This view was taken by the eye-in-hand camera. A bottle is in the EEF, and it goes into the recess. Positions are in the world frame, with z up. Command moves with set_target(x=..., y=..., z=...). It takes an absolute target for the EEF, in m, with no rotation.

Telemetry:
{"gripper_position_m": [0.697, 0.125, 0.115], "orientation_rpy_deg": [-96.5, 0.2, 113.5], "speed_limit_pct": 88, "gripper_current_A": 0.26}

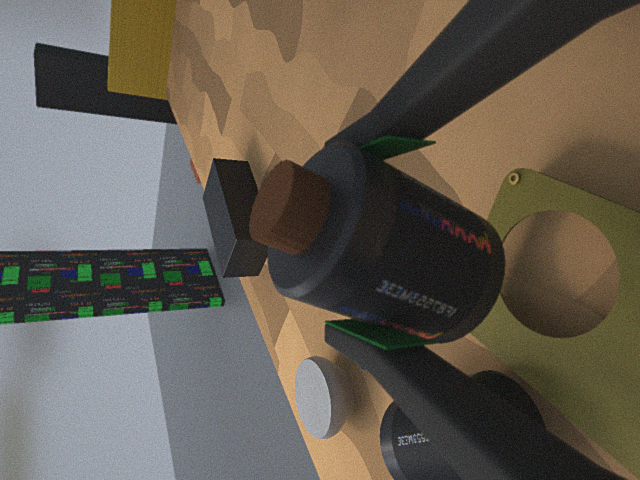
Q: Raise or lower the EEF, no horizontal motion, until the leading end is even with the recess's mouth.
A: set_target(x=0.697, y=0.125, z=0.070)
